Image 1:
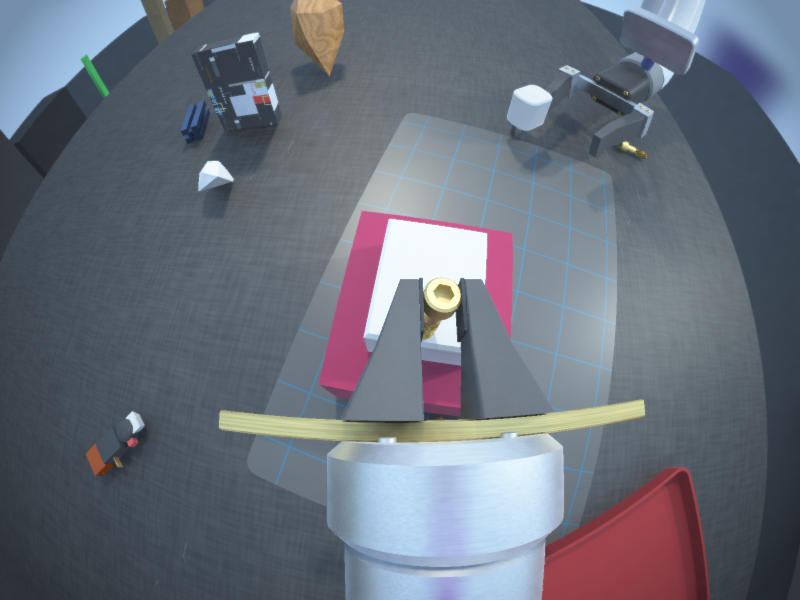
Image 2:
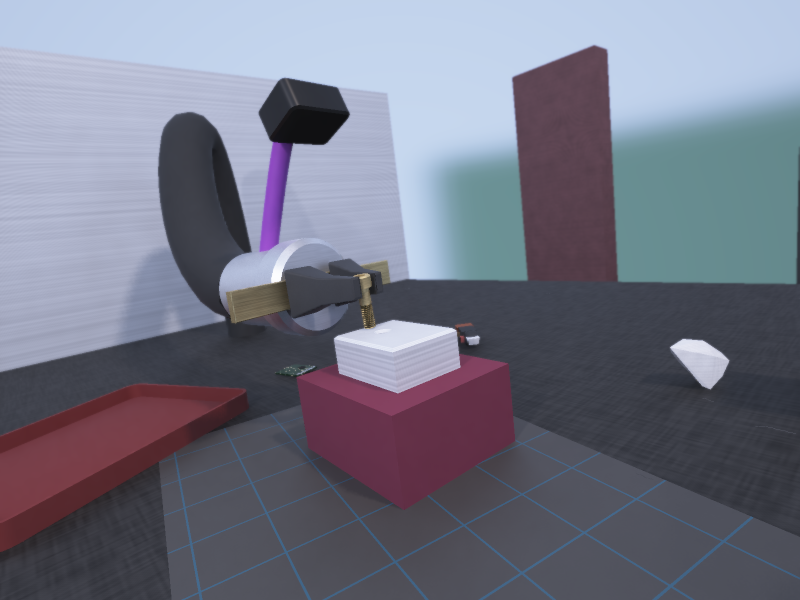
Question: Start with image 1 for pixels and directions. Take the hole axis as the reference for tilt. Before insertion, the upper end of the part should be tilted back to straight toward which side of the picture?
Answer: Left
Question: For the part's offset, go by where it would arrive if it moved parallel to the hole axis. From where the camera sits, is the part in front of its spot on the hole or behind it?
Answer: in front
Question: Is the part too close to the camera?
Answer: Yes.
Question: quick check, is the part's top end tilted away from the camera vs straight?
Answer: yes
